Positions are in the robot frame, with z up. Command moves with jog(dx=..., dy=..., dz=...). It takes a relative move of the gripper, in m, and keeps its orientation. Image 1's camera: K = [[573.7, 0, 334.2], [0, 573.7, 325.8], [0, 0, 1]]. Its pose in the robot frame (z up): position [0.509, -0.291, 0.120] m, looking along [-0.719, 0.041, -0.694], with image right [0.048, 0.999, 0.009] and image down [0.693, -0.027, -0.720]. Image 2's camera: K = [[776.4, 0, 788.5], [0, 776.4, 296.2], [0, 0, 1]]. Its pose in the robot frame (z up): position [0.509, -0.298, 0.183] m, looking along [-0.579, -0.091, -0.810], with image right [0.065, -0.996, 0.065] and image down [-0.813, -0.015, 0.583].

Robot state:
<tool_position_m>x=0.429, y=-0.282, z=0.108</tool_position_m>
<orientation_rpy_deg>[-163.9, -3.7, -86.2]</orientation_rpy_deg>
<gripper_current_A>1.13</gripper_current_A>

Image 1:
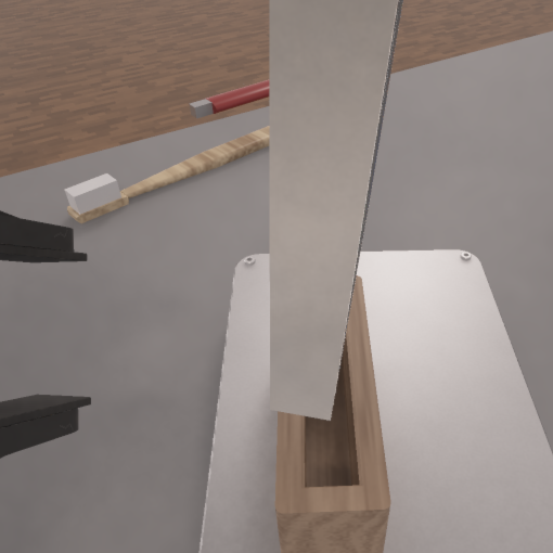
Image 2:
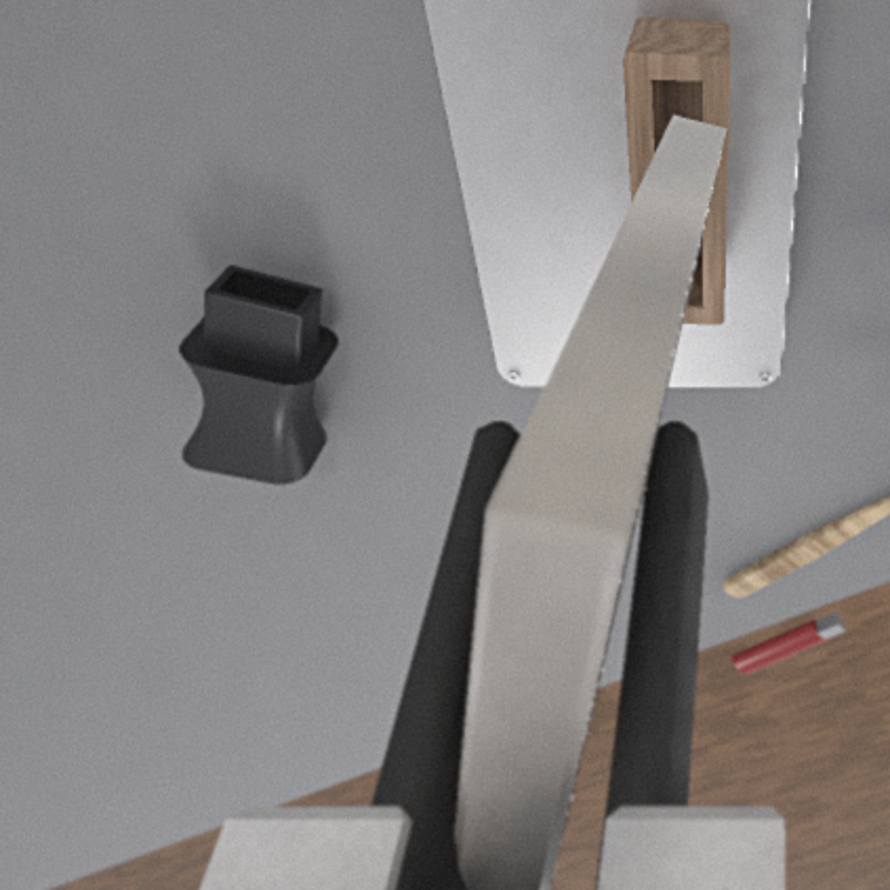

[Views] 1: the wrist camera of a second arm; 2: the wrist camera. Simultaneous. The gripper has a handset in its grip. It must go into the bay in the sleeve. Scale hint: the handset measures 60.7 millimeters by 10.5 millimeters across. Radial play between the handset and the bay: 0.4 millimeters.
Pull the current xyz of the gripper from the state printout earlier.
x=0.429, y=-0.282, z=0.108

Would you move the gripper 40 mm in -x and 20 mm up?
jog(dx=-0.040, dy=0.000, dz=0.020)
